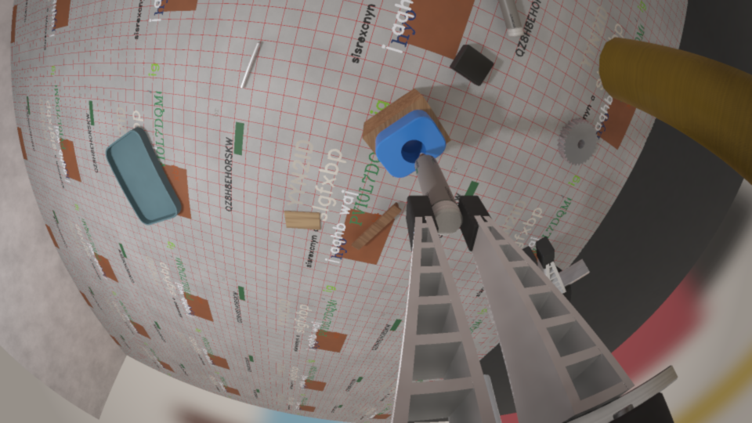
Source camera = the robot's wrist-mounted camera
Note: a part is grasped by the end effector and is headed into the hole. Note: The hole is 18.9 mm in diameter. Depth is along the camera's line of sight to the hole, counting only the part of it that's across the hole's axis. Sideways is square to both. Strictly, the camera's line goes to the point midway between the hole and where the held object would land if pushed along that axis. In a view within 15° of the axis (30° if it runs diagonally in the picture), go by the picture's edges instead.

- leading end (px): (421, 153)
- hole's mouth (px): (413, 151)
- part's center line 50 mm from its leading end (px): (433, 185)
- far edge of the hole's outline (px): (417, 162)
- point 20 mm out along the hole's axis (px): (417, 162)
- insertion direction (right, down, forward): [0.00, -0.54, 0.84]
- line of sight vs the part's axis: 23°
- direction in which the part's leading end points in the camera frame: [0.01, -0.54, 0.84]
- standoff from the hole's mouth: 4 mm
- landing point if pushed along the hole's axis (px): (420, 151)
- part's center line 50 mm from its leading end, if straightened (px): (434, 185)

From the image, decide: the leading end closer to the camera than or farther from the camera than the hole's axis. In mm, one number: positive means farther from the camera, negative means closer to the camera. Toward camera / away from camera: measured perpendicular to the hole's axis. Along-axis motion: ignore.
2

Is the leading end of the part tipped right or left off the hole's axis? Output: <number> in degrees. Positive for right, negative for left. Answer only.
1
